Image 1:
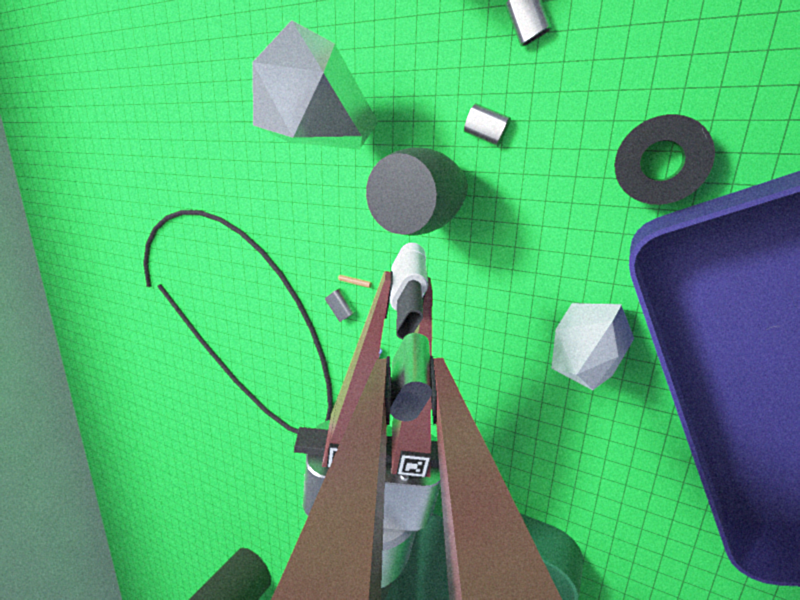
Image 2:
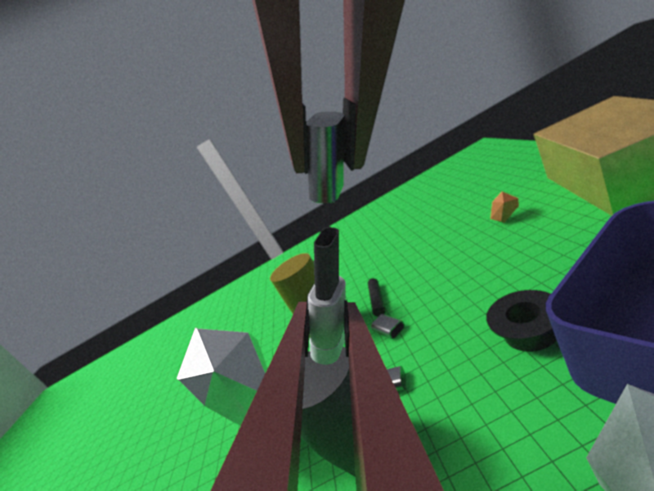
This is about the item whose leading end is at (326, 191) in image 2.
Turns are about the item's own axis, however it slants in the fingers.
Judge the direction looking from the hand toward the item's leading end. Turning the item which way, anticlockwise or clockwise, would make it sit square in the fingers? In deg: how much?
Anticlockwise, 24°
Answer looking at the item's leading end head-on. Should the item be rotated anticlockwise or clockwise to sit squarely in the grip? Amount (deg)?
Clockwise, 24°
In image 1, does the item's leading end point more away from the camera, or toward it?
Away
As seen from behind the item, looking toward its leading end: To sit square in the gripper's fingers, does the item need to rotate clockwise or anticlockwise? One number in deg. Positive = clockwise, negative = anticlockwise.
-24
